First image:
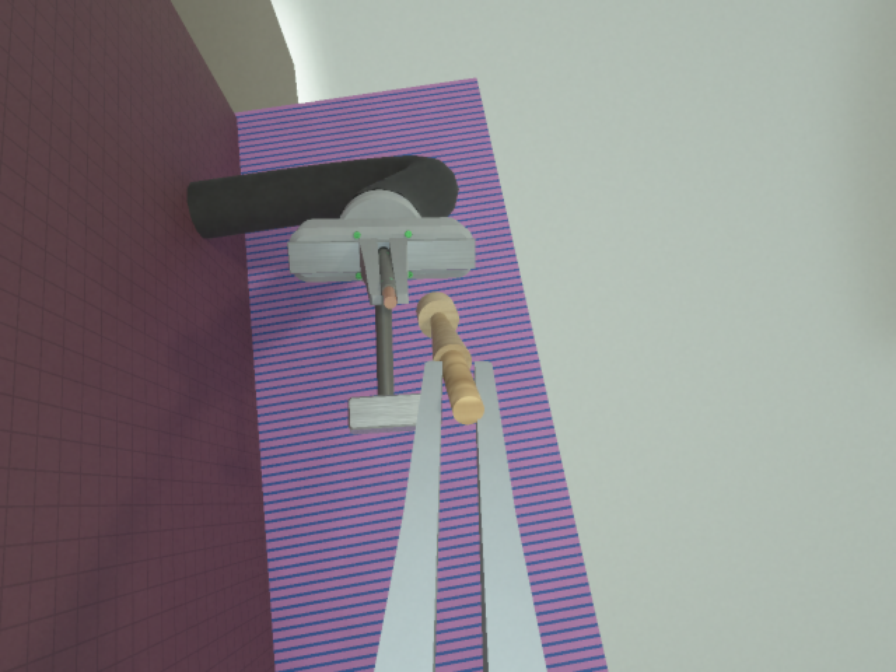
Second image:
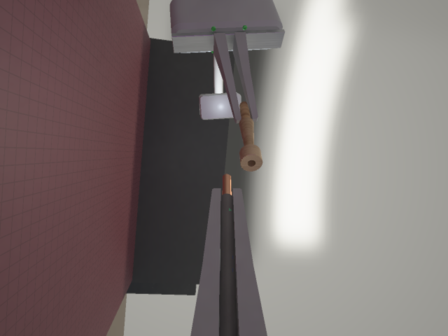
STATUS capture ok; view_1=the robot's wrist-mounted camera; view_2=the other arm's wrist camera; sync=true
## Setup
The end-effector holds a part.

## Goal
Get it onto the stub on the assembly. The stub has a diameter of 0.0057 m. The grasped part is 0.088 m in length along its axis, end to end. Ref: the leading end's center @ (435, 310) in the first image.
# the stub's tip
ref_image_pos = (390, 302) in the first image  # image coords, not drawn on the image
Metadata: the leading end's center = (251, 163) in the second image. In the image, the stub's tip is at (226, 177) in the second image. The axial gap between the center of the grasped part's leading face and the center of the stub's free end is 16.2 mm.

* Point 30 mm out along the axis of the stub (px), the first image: (393, 322)
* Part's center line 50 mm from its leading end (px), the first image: (450, 356)
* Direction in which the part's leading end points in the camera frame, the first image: [-0.12, -0.35, 0.93]
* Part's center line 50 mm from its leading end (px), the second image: (246, 126)
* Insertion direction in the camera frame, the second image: [0.00, 0.62, -0.78]
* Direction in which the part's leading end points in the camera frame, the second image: [0.01, 0.65, -0.76]
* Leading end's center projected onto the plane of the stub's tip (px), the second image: (253, 177)
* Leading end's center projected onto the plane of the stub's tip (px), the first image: (431, 300)
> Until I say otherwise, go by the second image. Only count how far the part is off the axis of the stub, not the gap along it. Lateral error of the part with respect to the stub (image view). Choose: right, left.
Right
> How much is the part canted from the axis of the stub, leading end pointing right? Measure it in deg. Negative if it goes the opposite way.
0
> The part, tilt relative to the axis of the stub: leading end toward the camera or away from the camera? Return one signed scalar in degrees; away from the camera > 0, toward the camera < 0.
2
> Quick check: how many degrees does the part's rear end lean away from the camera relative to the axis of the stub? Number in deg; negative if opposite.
-2
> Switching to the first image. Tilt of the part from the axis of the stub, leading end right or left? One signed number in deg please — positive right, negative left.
1
